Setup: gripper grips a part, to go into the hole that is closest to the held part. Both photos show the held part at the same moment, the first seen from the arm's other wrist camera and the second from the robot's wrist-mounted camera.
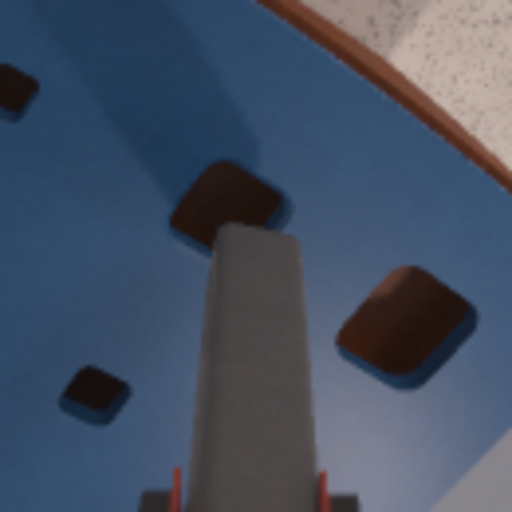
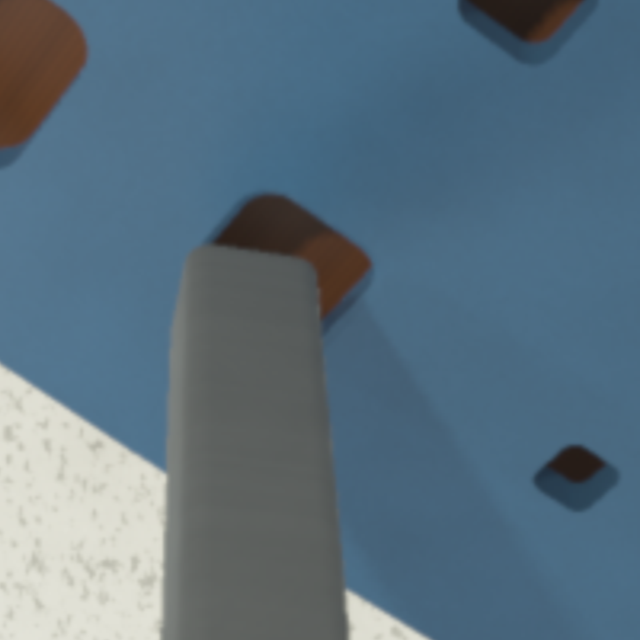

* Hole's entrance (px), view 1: (228, 217)
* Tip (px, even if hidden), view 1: (253, 264)
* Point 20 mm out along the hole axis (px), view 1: (246, 268)
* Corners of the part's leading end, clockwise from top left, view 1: (223, 222), (299, 238), (281, 304), (208, 289)
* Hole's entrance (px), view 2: (281, 278)
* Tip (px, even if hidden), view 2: (242, 303)
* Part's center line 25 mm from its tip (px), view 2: (246, 441)
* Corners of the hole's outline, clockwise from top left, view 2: (263, 184), (387, 271), (297, 366), (177, 284)
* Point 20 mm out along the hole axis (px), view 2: (254, 375)
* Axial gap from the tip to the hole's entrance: 11.6 mm
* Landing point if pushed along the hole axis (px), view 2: (258, 249)
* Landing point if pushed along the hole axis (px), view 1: (242, 235)

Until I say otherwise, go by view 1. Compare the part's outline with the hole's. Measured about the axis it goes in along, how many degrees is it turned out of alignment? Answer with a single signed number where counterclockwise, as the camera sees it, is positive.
+25 degrees

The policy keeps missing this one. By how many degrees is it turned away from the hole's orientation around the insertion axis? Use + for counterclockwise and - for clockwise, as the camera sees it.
25°

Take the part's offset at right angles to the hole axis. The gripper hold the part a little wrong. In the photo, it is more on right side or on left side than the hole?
Right side

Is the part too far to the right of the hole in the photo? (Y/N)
Y

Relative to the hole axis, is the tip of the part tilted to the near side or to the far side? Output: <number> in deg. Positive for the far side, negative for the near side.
4

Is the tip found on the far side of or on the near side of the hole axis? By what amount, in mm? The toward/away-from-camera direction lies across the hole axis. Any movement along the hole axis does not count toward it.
4.4 mm to the far side
